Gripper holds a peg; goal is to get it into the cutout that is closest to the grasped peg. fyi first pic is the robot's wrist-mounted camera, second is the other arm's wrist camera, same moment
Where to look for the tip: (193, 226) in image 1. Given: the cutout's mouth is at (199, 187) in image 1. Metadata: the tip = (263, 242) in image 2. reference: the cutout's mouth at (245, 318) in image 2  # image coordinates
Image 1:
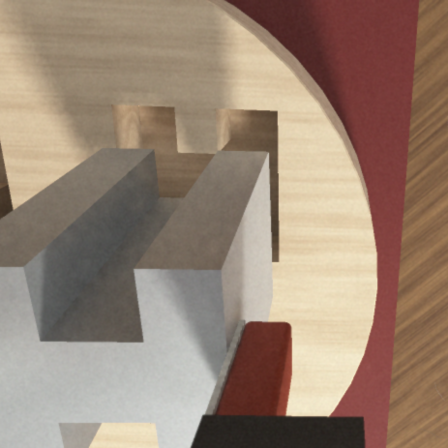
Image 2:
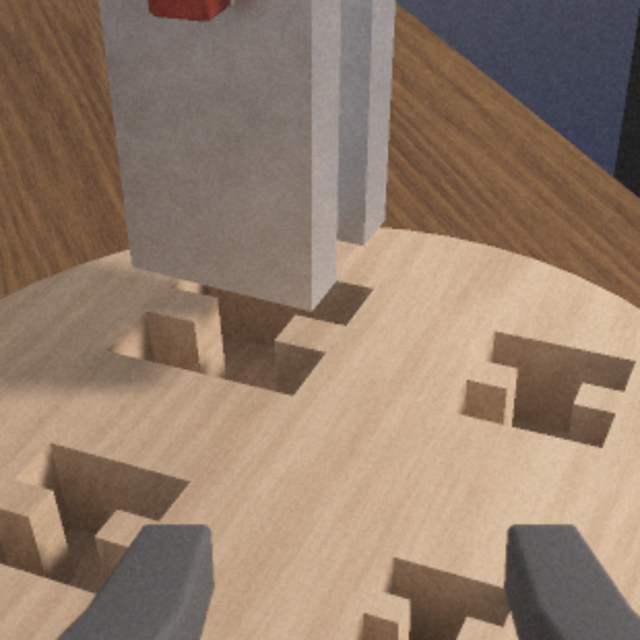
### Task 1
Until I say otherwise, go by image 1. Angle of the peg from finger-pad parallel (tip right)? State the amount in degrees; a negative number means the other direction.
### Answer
-1
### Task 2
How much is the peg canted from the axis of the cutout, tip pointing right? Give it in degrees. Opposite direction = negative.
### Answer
0
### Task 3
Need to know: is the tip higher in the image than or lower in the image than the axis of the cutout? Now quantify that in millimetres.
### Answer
lower, 5.0 mm
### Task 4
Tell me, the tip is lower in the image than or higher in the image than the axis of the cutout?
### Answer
lower
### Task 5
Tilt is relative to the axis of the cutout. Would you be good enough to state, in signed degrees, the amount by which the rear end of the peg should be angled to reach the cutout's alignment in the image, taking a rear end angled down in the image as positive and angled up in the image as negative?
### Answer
-2°
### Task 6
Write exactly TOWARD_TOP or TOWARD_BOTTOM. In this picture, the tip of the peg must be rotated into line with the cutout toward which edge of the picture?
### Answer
TOWARD_BOTTOM
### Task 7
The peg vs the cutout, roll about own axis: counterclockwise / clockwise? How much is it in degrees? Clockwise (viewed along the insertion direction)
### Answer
counterclockwise, 1°
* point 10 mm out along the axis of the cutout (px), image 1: (191, 197)
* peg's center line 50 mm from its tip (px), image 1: (133, 327)
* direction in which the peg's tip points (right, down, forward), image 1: [-0.03, -0.42, 0.91]
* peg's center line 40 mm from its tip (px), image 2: (256, 52)
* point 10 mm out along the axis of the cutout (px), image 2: (241, 279)
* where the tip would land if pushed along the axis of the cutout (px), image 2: (268, 318)
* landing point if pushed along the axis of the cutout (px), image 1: (208, 204)
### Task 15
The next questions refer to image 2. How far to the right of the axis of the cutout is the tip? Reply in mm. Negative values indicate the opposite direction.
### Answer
5.3
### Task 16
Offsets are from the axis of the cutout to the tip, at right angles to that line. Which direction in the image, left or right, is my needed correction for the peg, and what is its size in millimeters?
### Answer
Left, 5.3 mm
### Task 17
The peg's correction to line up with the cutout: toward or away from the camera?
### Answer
Away
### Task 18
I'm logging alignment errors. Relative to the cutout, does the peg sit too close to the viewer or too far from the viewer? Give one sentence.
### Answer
It sits too close to the viewer.
